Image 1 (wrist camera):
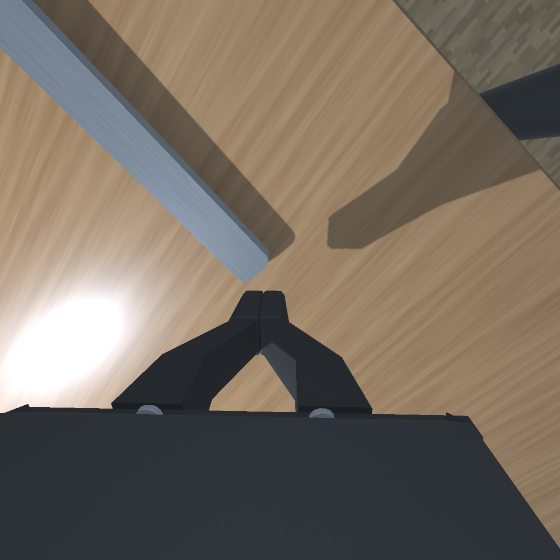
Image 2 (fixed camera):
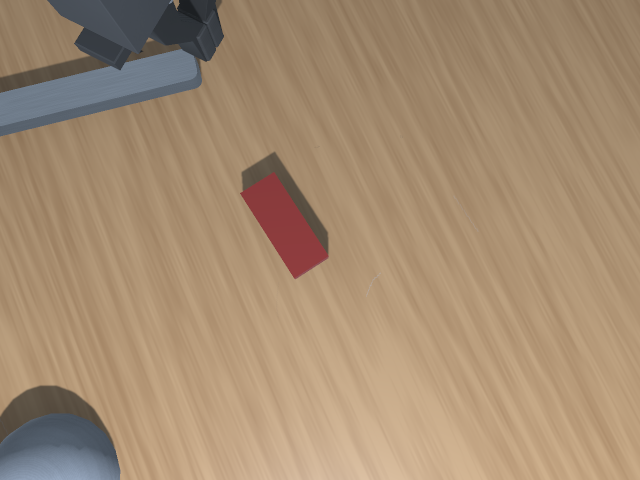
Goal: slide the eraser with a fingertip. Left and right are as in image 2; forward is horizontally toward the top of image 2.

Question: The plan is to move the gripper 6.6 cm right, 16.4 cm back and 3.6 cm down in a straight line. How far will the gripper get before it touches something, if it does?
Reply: About 10.1 cm
